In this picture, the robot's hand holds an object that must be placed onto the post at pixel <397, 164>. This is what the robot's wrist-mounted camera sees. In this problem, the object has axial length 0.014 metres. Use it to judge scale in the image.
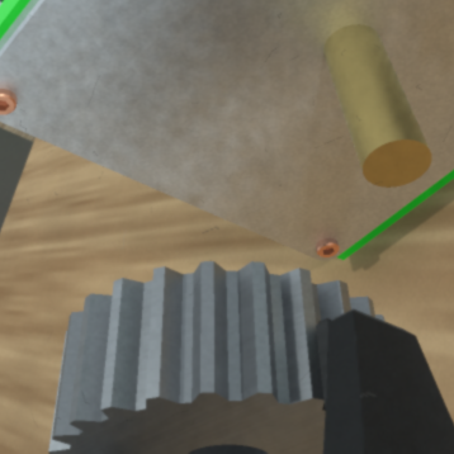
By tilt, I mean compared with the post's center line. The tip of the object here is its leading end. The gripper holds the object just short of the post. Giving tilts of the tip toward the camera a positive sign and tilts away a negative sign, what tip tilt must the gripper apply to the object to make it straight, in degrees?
-5°
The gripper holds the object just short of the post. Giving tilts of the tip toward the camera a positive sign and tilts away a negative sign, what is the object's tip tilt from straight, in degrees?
+5°
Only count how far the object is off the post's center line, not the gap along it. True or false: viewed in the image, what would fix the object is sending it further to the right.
True
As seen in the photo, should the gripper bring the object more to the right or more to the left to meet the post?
It should bring it more to the right.
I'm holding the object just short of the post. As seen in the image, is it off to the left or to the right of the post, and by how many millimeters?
To the left, 28.8 mm
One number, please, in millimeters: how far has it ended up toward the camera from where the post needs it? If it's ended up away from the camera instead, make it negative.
-8.7 mm
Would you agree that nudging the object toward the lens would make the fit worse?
No
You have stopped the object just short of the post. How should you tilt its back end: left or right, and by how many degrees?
Right, 6°
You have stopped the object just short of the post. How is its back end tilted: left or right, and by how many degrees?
Left, 6°
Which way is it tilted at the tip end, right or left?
right
